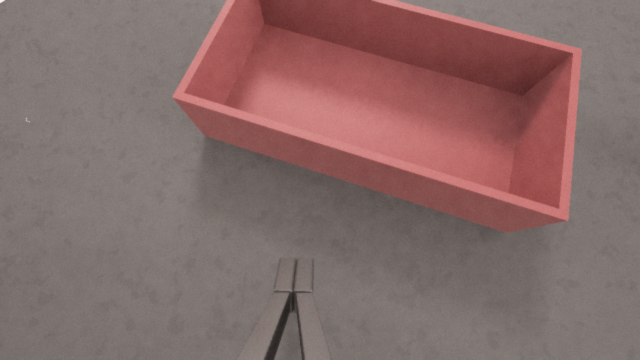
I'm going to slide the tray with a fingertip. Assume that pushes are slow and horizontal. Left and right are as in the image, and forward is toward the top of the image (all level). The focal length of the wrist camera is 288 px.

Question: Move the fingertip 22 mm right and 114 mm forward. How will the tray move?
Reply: It slides, and turns clockwise by about 30° (seen from above).
